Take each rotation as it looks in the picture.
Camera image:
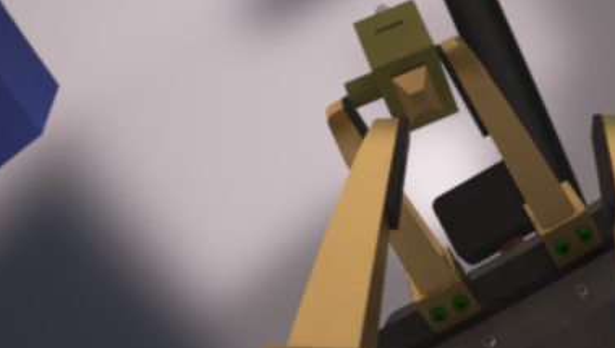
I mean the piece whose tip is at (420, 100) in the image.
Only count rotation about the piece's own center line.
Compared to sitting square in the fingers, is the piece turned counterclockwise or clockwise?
Clockwise
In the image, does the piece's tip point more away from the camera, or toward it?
Toward
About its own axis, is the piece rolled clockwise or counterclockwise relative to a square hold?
Clockwise
